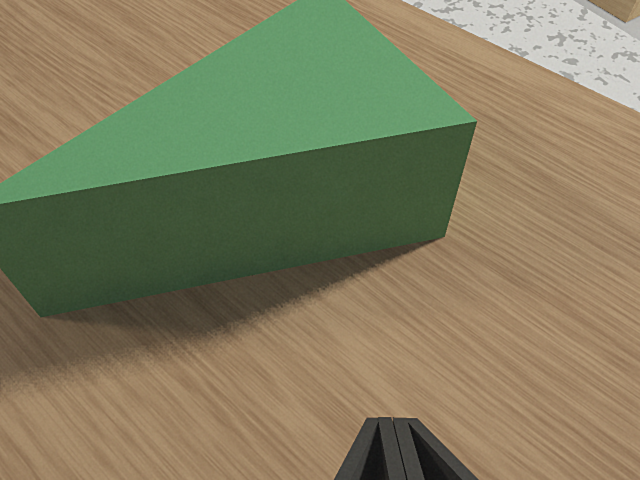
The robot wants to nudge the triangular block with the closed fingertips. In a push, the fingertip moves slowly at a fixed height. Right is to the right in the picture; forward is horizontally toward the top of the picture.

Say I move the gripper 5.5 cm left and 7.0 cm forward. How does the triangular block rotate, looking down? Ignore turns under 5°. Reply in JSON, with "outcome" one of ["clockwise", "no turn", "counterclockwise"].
{"outcome": "clockwise"}
